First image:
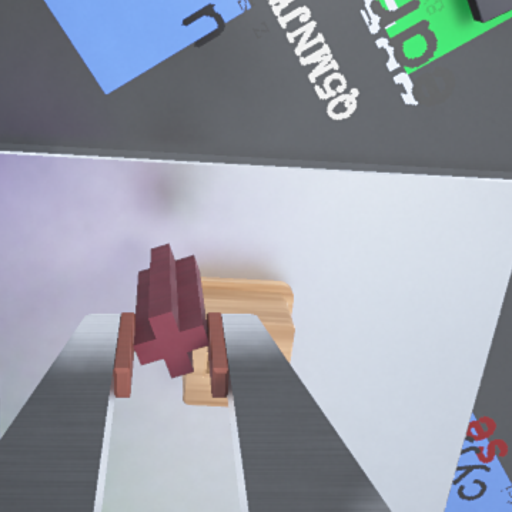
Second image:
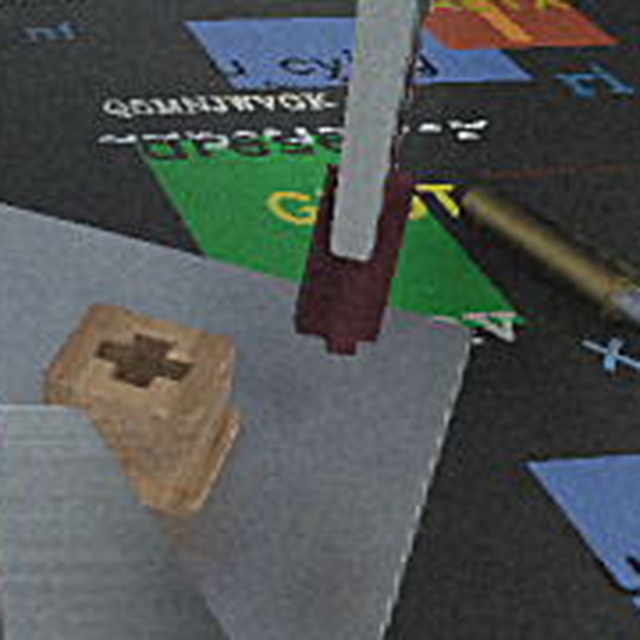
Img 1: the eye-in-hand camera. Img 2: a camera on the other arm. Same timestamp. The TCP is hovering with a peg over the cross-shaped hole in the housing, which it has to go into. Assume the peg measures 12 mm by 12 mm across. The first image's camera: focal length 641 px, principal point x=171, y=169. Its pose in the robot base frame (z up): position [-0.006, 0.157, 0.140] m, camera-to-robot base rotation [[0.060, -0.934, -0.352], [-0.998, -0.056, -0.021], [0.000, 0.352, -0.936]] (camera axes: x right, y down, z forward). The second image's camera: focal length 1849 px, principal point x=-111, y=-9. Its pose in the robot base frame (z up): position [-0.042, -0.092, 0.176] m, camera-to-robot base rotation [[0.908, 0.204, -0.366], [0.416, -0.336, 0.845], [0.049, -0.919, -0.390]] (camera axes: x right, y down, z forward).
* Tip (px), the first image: x=169, y=271
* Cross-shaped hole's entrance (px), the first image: x=237, y=366
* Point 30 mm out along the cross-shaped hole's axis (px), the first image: x=254, y=473
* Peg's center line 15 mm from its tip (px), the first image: x=170, y=308
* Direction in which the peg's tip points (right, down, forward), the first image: [-0.02, -0.30, 0.95]
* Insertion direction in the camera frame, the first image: [0.00, -0.35, 0.94]
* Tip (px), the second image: x=334, y=331
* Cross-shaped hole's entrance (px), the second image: x=141, y=356
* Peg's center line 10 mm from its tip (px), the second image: x=347, y=275
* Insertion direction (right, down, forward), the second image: [-0.05, 0.92, 0.39]
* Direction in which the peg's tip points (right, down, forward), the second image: [-0.10, 0.90, 0.42]
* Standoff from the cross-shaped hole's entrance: 2.7 mm
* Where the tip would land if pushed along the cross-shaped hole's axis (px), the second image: x=331, y=346
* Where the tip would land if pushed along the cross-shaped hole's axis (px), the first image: x=169, y=265
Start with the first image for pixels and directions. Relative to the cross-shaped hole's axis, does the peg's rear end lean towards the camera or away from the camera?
Towards
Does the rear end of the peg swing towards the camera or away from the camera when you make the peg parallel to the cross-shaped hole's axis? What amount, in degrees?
3° away
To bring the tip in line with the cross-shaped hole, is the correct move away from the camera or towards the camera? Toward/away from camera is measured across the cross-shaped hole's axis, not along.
Away
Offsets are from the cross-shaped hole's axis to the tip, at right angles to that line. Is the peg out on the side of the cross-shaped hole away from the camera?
No
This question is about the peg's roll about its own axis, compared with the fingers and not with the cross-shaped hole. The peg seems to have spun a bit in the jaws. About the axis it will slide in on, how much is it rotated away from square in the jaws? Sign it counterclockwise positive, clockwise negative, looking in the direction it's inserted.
18°
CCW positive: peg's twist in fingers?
+18°
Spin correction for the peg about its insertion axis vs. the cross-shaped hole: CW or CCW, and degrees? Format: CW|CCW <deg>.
CW 21
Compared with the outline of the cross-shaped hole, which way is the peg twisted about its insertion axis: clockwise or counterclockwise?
It's twisted counterclockwise.
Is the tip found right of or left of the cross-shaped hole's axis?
Left
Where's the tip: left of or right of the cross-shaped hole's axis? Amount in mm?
12.9 mm left
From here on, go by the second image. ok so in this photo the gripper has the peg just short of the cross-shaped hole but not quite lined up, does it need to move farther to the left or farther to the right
farther to the left
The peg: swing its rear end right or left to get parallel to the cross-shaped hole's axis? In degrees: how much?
3° left
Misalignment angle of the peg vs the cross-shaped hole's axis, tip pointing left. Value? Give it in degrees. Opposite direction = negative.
3
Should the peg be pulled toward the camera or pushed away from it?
pulled
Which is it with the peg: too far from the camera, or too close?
Too far from the camera, 12.1 mm.
